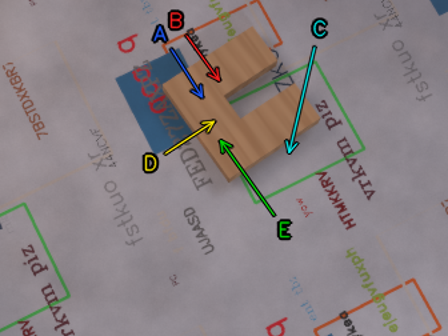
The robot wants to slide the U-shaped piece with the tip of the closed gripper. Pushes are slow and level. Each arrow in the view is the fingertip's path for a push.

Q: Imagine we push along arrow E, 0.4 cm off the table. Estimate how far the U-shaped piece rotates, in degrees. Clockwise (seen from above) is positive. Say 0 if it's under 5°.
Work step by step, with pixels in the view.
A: The push goes from (274, 215) to (220, 140).
In the view, it goes mostly up.
The center of mass is at (237, 105).
The push's line passes left of the center of mass.
Pushing up, left of the center of mass, turns it clockwise.
Answer: 19
